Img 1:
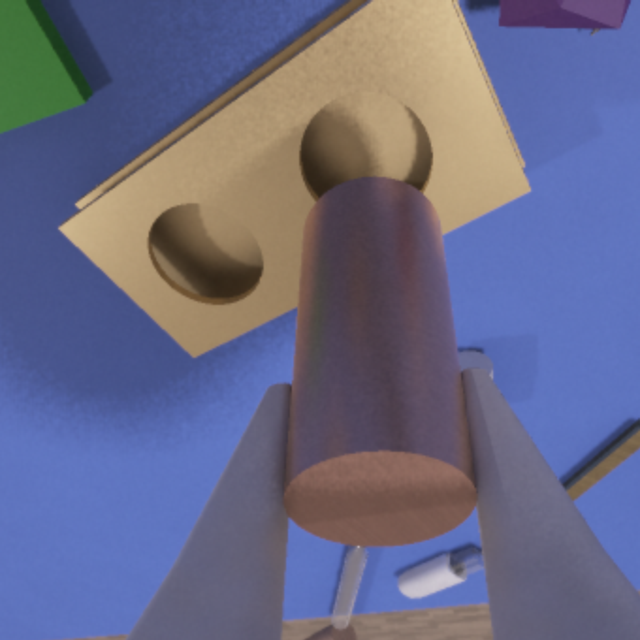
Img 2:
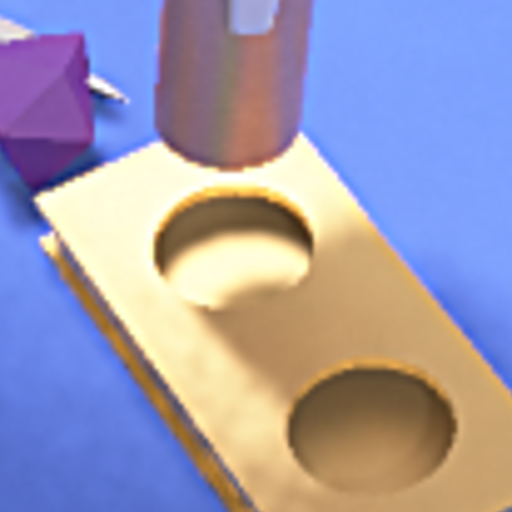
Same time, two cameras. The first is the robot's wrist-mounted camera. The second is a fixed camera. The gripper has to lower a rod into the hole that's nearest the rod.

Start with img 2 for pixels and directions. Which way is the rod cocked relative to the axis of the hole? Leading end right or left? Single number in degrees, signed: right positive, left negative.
-5

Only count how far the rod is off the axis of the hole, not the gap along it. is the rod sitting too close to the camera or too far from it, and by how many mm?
too far from the camera, 3.2 mm

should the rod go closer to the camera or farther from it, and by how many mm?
closer to the camera, 3.2 mm
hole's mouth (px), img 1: [365, 163]
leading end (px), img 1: [372, 240]
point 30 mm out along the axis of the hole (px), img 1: [358, 229]
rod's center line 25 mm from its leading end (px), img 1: [374, 325]
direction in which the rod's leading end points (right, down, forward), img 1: [0.00, -0.82, 0.57]
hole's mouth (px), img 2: [233, 244]
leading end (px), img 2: [227, 119]
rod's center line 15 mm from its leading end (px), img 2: [232, 63]
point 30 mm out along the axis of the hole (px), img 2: [228, 146]
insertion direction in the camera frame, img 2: [-0.04, 0.76, 0.65]
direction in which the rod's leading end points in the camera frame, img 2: [-0.13, 0.80, 0.59]
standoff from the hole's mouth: 3.44 cm
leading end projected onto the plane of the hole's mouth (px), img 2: [233, 232]
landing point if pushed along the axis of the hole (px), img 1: [378, 163]

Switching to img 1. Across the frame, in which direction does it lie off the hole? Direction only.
right
